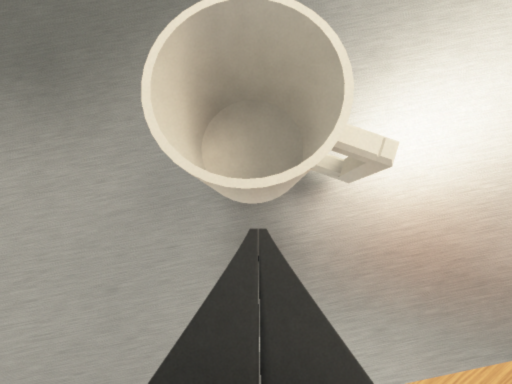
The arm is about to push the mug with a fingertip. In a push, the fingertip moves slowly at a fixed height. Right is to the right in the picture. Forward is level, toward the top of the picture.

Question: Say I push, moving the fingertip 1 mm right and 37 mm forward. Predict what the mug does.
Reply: It slides along with almost no turn.

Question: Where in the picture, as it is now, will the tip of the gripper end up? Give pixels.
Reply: (259, 165)

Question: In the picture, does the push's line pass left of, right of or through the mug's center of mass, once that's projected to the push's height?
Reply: Through it
